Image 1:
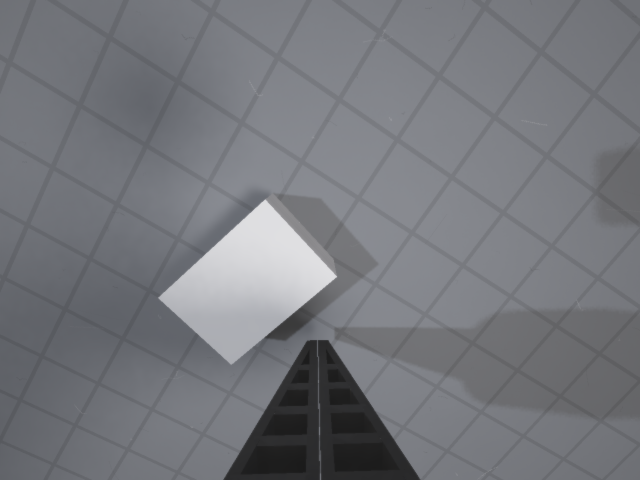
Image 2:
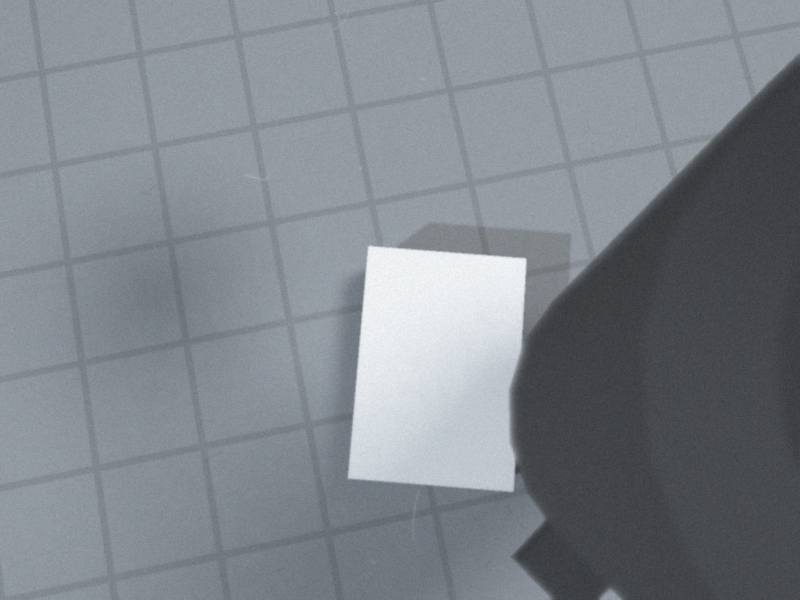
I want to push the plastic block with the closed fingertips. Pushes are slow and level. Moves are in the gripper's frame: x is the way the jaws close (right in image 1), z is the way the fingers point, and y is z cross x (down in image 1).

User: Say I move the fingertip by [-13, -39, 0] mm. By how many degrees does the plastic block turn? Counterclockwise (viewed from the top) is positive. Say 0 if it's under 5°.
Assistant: 40
